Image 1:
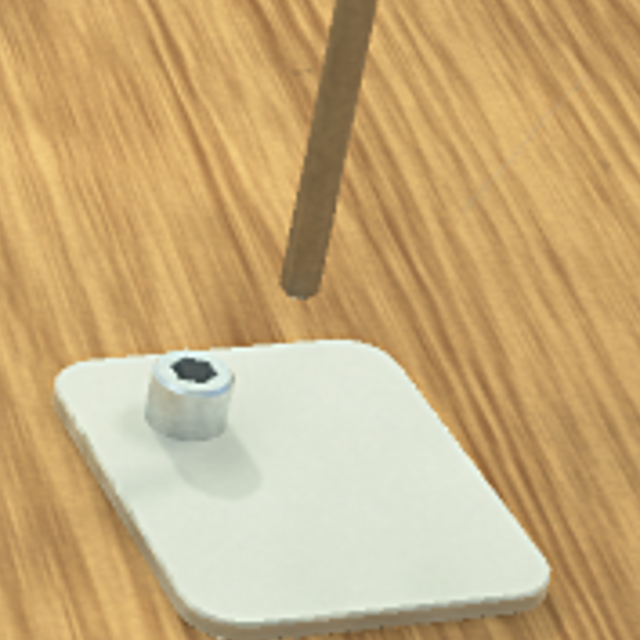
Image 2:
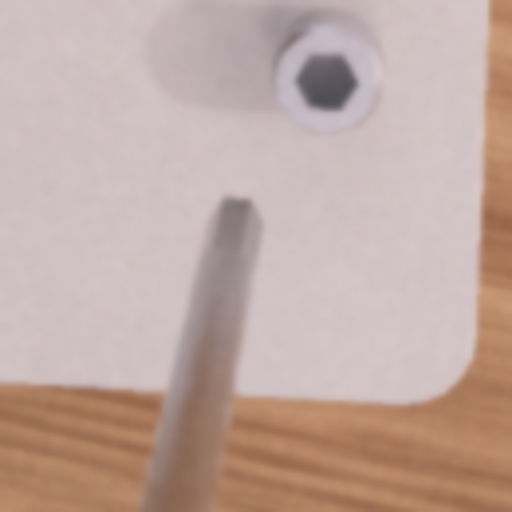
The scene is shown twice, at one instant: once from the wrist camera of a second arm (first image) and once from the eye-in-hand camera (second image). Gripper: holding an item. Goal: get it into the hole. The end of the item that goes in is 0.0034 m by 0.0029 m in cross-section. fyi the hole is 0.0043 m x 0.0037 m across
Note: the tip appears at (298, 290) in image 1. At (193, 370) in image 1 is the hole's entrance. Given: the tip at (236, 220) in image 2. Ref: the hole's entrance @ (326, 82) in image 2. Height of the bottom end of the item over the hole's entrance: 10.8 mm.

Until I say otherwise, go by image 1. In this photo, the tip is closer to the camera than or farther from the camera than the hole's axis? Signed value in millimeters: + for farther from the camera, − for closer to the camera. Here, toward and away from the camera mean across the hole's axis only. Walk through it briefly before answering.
Image 1: tip at (298, 290), hole at (193, 370)
Image 2: tip at (236, 220), hole at (326, 82)
Let g be the gap along the axis, d the offset away from image 1's camera, and s the offset to the right in image 1
s ≈ 7.5 mm
In image 1 it looks 8.2 mm out along the axis: 0.84 g + 0.54 d - 0.01 s = 8.2
In image 2 it looks -4.4 mm across the axis (right is positive): 0.92 d - 0.39 s = -4.4
Solving: g = 10.9 mm, d = -1.6 mm
Answer: -1.6
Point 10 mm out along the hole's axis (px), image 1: (211, 273)
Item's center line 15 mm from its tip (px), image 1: (329, 138)
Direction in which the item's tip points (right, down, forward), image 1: [-0.07, 0.84, 0.53]
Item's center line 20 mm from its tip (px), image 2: (211, 338)
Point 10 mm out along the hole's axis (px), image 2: (321, 125)
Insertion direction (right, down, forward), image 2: [0.09, -0.13, 0.99]
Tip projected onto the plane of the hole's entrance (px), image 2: (247, 167)
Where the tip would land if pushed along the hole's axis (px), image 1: (277, 396)

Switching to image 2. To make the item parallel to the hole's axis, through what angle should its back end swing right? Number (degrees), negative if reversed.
0

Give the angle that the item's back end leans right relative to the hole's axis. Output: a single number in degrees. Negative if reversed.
0
